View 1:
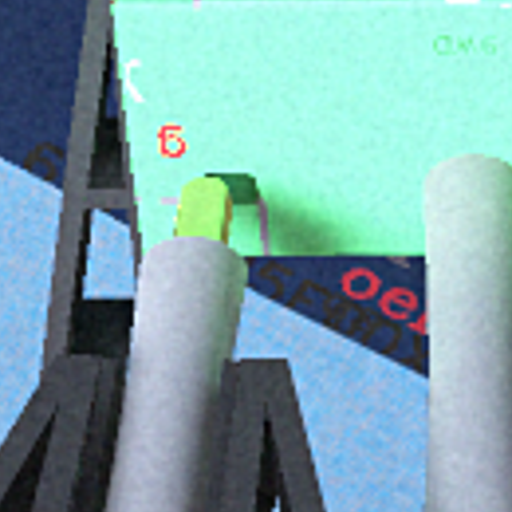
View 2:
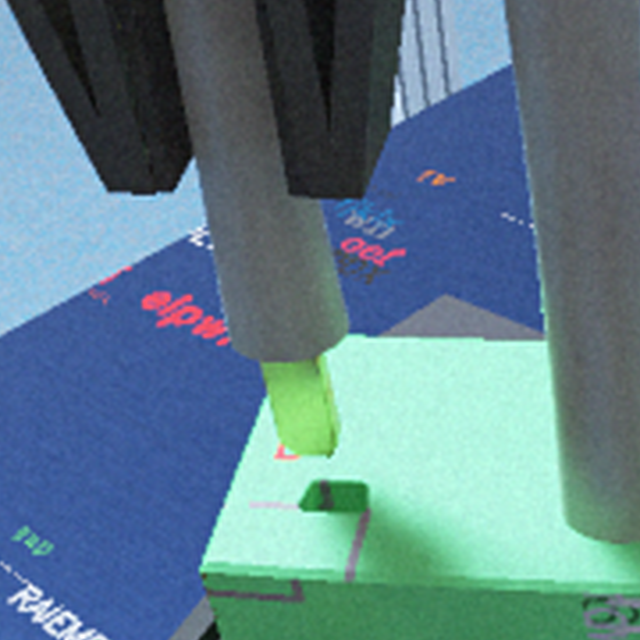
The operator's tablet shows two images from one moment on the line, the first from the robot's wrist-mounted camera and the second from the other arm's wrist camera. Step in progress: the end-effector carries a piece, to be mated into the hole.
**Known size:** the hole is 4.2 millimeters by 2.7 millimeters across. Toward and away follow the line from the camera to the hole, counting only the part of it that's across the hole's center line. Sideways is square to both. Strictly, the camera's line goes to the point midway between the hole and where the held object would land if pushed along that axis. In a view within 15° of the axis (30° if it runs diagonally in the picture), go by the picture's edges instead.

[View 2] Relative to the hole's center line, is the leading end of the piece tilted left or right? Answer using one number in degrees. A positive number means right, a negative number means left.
0
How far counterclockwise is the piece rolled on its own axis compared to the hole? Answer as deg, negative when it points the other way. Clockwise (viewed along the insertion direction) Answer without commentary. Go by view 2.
0
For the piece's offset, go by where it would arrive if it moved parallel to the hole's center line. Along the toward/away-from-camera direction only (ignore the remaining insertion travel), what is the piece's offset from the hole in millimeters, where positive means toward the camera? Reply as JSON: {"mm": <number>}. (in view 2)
{"mm": -2.2}
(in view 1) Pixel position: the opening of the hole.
(229, 189)
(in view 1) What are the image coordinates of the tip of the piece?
(207, 186)
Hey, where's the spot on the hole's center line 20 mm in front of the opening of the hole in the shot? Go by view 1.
(203, 382)
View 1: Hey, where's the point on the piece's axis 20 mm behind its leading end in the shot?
(177, 383)
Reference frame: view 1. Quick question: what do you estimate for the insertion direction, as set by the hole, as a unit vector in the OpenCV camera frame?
[0.00, -0.46, 0.89]
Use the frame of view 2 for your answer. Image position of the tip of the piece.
(316, 449)
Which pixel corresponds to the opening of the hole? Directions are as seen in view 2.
(335, 496)
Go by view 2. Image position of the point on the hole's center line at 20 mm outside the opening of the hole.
(274, 221)
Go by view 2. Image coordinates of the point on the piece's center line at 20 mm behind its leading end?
(254, 170)
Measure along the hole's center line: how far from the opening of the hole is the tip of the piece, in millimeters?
2.0 mm
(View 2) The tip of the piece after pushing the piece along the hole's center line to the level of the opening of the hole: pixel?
(322, 473)
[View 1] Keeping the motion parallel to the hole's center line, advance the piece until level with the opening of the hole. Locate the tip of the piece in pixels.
(209, 168)
